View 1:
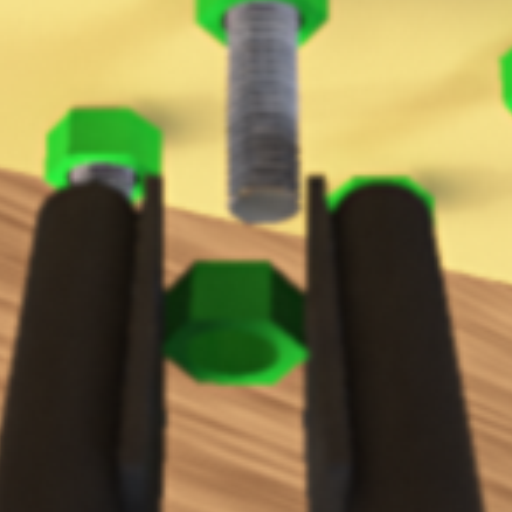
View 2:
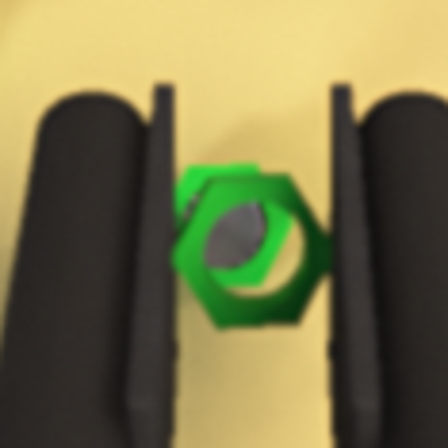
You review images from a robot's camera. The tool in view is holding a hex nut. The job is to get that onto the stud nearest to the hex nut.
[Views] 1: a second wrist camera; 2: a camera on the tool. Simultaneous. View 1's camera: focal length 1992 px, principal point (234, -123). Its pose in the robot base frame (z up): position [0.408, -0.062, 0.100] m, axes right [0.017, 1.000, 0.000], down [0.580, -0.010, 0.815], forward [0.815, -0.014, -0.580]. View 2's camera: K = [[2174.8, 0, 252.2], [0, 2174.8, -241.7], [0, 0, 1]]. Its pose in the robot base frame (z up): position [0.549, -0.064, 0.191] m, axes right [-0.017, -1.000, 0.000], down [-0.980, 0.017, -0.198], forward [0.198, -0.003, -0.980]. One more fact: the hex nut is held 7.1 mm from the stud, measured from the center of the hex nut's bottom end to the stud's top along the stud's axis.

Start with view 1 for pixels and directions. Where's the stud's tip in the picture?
(264, 209)
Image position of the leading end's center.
(236, 291)
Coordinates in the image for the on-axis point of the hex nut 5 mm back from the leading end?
(232, 352)
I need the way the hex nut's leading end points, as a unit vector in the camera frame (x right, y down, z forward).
[0.05, -0.74, 0.67]
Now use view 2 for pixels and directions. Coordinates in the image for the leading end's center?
(251, 244)
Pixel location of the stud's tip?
(221, 228)
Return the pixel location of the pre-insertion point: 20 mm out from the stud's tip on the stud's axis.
(217, 232)
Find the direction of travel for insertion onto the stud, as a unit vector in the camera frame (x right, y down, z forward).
[0.00, 0.20, 0.98]
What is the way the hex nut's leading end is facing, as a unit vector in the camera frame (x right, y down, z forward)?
[-0.05, 0.08, 1.00]
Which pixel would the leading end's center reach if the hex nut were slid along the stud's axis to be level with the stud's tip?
(251, 242)
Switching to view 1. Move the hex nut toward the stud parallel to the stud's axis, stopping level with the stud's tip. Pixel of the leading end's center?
(236, 204)
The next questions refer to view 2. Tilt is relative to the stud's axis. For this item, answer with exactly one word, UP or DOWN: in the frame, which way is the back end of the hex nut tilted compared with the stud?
DOWN
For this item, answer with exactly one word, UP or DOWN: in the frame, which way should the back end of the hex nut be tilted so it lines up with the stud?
UP
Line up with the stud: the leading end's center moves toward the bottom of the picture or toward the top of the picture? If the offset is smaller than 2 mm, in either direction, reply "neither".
neither
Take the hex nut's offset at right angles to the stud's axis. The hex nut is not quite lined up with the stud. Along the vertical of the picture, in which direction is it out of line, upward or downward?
Downward
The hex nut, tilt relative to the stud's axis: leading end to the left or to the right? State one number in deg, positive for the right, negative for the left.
-2.8
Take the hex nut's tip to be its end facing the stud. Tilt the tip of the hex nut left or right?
Right
